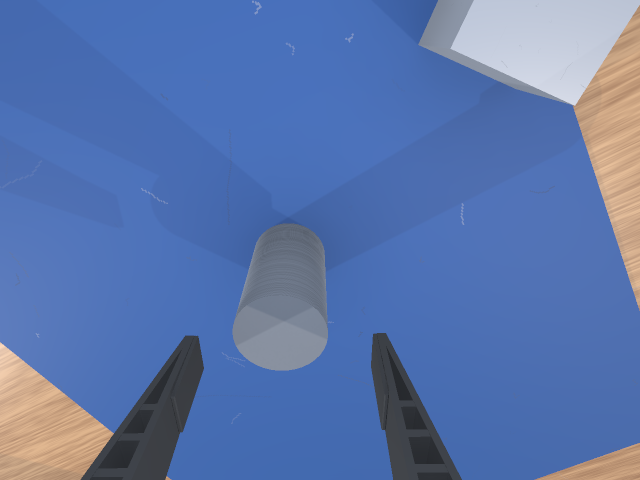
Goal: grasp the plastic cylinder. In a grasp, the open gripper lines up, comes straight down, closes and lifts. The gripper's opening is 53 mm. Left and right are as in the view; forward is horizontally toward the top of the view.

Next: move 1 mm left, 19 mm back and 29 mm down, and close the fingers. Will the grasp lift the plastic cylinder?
No
